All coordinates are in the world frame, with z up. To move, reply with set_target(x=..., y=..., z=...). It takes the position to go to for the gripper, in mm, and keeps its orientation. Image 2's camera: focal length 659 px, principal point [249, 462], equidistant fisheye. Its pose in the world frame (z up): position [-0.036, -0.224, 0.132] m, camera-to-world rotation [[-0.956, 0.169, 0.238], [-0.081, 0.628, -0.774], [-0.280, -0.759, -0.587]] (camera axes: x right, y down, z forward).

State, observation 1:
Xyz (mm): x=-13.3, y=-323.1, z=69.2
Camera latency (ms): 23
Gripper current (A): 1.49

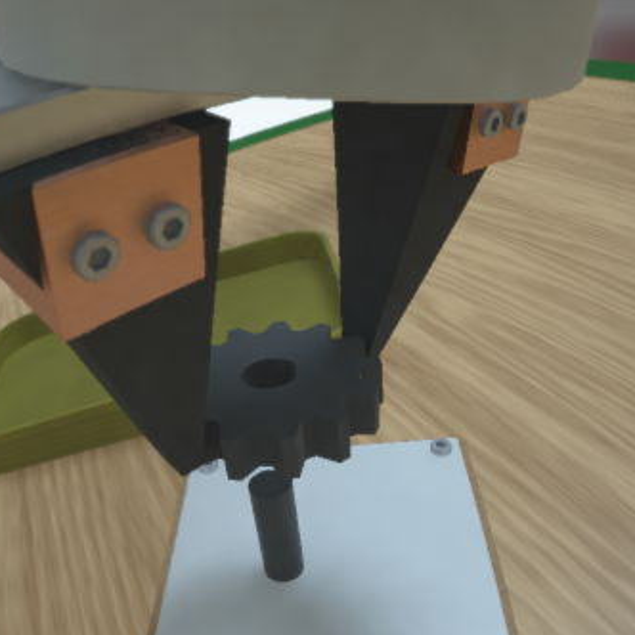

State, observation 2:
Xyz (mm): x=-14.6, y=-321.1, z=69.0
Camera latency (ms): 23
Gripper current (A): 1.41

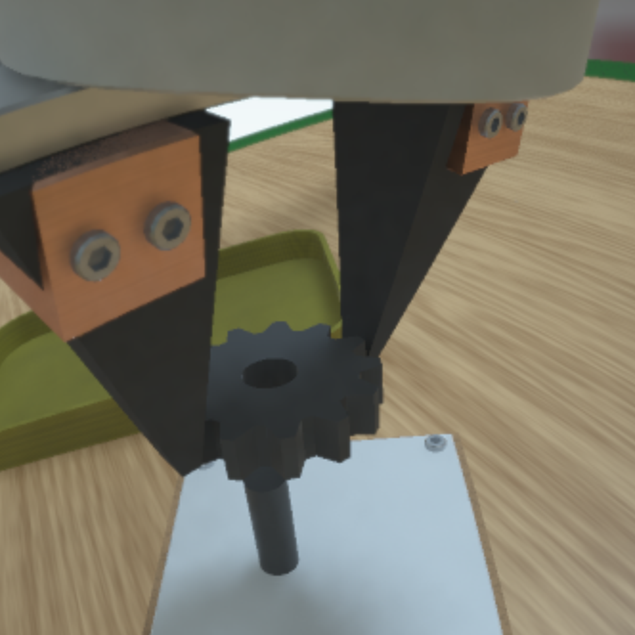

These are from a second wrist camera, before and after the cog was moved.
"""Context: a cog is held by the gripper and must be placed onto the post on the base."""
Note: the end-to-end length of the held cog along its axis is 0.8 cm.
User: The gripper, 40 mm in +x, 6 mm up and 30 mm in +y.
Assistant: set_target(x=25.4, y=-291.1, z=75.0)
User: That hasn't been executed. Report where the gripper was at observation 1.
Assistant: x=-13.3, y=-323.1, z=69.2
